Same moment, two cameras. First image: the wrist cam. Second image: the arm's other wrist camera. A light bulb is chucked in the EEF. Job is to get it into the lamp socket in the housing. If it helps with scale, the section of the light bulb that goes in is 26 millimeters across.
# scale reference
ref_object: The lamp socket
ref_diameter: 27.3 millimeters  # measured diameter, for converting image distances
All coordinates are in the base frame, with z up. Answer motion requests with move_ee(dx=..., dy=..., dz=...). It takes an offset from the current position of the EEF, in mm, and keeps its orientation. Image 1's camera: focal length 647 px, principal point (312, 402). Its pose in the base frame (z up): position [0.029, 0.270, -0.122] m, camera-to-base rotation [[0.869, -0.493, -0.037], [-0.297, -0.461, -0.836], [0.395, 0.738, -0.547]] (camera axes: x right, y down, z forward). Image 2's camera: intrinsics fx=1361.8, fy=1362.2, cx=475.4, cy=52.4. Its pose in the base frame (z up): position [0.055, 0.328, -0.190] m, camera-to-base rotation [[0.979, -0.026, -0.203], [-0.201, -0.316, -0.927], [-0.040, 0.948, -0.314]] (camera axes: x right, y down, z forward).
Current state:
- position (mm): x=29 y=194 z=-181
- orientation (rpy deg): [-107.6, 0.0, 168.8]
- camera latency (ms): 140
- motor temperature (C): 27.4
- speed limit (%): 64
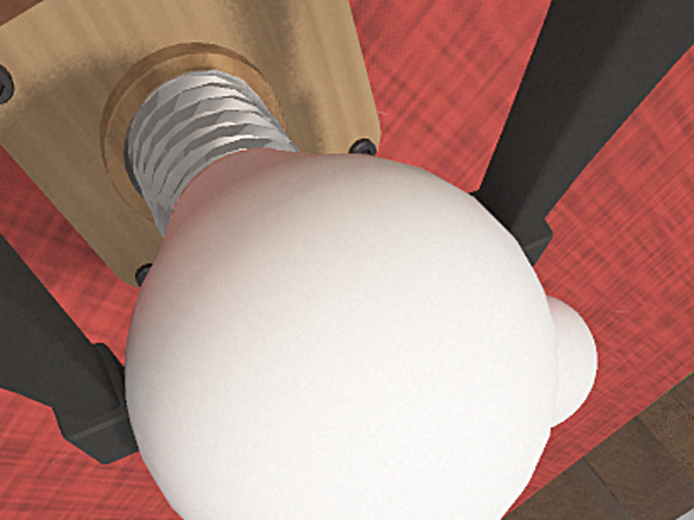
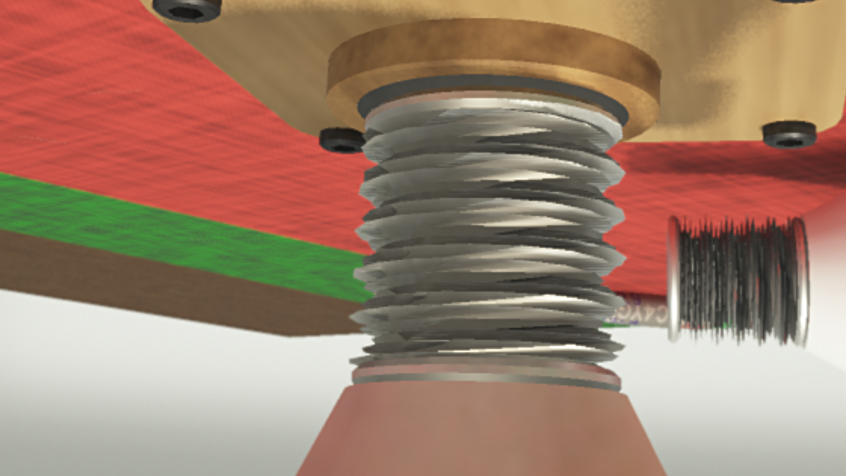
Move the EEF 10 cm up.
move_ee(dx=0, dy=0, dz=100)
